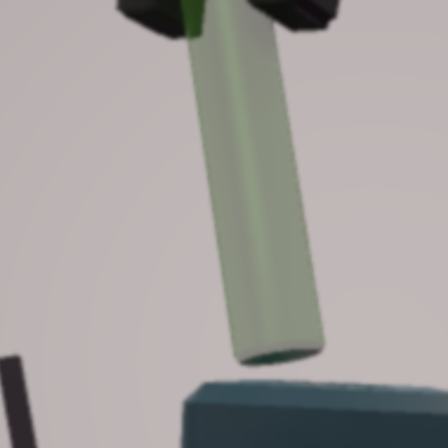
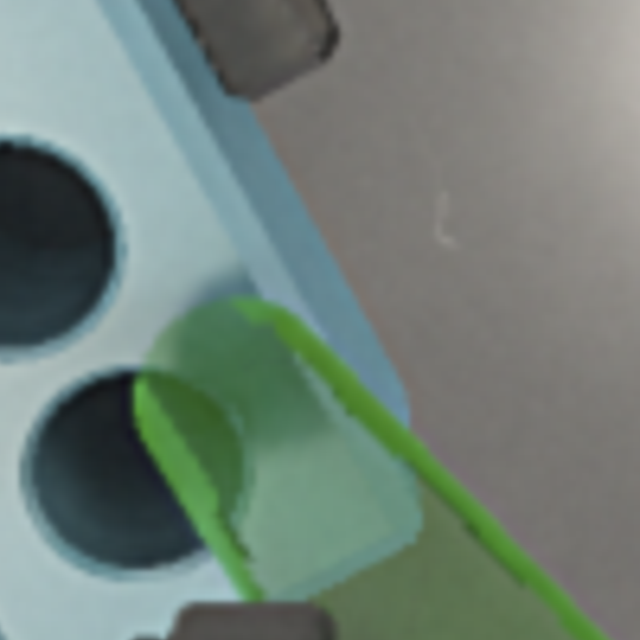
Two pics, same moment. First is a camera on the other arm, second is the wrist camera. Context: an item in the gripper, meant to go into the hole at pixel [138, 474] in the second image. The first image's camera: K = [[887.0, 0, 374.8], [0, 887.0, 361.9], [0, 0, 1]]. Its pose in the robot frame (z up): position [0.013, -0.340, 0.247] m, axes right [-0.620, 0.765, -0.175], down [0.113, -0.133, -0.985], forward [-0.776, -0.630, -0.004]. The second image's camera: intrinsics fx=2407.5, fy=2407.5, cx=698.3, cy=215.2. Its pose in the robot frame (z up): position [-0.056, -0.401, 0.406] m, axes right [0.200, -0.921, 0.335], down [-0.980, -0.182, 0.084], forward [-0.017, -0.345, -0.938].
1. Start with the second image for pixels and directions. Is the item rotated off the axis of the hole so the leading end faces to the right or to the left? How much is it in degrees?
13.8° left
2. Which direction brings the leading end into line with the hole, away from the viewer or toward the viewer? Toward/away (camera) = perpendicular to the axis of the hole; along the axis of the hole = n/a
away
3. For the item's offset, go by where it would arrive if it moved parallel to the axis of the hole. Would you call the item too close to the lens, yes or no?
Yes
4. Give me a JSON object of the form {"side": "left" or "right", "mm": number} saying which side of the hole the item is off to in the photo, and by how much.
{"side": "right", "mm": 4.9}
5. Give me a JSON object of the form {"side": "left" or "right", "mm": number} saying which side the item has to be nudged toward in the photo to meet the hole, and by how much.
{"side": "left", "mm": 4.9}
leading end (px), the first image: (280, 357)
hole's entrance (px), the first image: (342, 383)
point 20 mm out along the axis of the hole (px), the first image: (348, 244)
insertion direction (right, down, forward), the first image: [-0.05, 1.00, -0.01]
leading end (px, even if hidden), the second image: (231, 389)
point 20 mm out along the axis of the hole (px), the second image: (112, 579)
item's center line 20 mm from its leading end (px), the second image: (304, 483)
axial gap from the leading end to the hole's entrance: 3.3 mm
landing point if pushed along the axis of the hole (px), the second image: (233, 375)
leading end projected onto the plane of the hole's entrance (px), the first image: (279, 381)
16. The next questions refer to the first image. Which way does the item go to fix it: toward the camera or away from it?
Away from the camera, 2.5 mm.
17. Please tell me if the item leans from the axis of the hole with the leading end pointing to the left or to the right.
right
